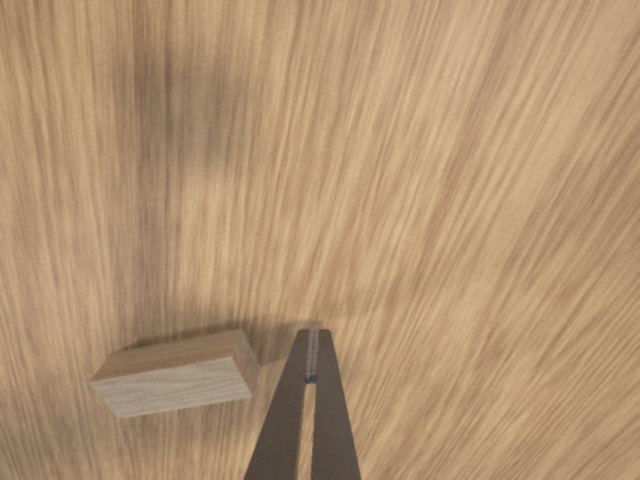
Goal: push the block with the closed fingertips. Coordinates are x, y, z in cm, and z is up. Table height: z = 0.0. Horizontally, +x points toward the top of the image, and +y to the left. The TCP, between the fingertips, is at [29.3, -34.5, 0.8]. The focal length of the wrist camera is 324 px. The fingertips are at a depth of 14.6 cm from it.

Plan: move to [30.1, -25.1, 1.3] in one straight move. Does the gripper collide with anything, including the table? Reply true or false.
false

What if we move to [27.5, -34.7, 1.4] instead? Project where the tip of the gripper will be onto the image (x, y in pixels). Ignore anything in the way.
[319, 373]

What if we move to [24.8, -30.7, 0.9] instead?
[241, 400]

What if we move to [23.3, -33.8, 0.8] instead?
[302, 419]

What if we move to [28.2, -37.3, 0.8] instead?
[375, 353]
